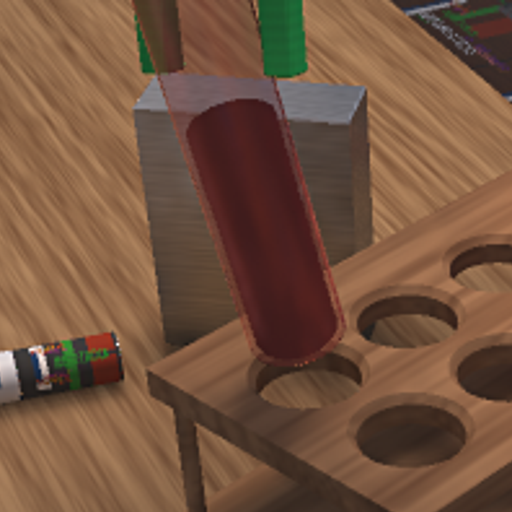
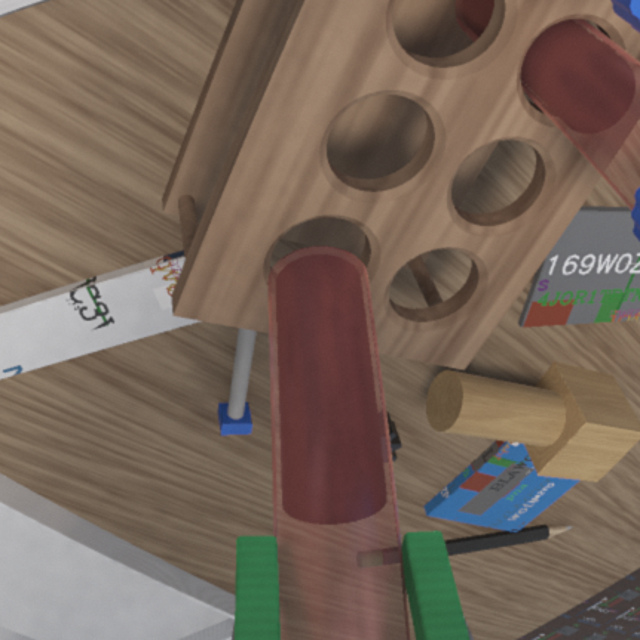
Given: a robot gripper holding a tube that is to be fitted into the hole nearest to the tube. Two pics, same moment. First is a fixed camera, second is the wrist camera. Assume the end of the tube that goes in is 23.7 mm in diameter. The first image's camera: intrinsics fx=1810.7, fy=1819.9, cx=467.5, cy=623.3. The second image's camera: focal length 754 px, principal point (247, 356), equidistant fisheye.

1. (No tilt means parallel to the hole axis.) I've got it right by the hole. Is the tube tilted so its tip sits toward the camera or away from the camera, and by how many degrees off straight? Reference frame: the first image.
Tip away from the camera, 3°
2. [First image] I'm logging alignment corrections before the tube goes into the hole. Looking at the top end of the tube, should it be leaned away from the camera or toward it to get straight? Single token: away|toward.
away
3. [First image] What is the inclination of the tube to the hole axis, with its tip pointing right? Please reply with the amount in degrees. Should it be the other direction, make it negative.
11
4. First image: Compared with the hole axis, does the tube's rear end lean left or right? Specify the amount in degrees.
left, 11 degrees
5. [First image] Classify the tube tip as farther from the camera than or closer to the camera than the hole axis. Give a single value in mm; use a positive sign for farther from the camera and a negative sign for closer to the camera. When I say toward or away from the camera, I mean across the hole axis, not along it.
3.4
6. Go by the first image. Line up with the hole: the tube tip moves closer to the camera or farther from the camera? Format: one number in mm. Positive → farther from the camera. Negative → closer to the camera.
-3.4
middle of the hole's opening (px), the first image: (308, 373)
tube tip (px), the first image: (298, 337)
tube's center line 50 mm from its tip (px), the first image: (241, 157)
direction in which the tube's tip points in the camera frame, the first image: [0.18, 0.68, 0.71]
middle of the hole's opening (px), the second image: (322, 264)
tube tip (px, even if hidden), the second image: (317, 278)
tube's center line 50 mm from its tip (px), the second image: (332, 465)
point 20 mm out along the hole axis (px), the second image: (341, 318)
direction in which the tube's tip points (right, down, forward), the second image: [0.00, -0.80, 0.60]
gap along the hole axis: 7.9 mm
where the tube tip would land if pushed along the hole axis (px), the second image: (311, 258)
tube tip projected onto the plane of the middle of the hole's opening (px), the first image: (300, 365)
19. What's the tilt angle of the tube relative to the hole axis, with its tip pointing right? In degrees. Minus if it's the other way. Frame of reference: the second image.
10
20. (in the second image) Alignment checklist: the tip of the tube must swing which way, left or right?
left
